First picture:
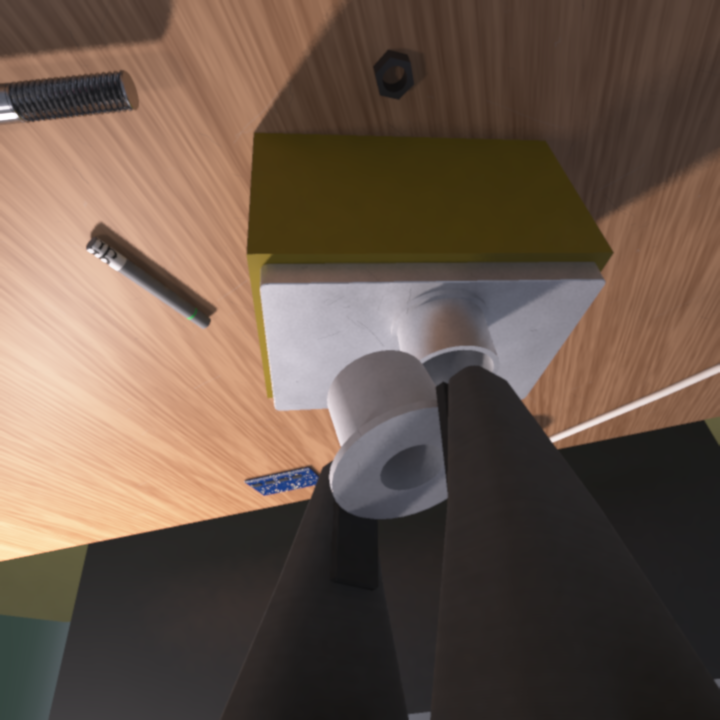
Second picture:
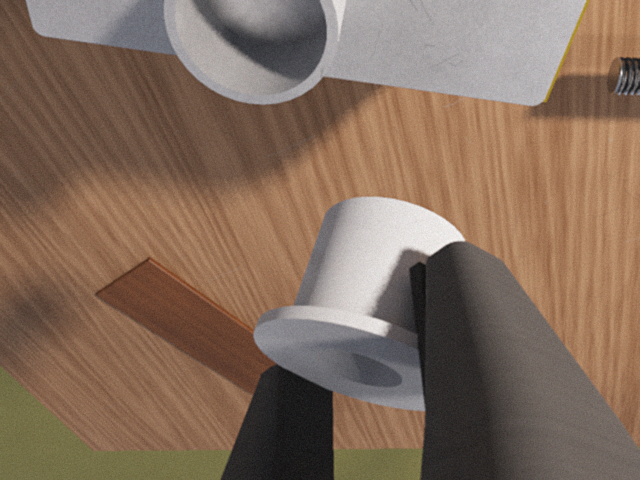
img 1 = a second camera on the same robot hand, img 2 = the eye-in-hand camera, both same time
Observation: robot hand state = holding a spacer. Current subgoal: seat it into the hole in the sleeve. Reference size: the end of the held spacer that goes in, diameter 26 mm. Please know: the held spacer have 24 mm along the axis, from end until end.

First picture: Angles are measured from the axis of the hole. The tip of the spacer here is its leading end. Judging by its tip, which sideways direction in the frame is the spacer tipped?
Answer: Left

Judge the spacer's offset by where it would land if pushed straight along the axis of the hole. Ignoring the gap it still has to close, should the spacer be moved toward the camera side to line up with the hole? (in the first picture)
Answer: No

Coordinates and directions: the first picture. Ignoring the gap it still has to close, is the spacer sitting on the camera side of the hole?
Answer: Yes

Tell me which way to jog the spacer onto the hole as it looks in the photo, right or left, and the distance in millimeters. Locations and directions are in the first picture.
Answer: Right, 21.5 millimeters

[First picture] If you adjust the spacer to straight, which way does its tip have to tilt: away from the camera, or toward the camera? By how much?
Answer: Toward the camera, 12 degrees

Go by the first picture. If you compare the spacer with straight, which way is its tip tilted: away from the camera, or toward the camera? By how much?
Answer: Away from the camera, 12 degrees

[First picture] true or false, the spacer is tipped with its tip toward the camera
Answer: false
